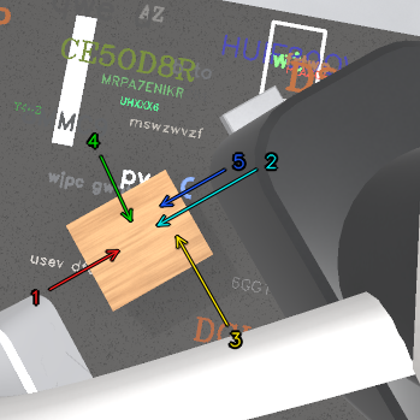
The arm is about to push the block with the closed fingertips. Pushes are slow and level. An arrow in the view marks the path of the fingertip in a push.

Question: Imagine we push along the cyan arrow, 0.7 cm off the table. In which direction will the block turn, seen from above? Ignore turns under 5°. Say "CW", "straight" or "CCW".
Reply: straight
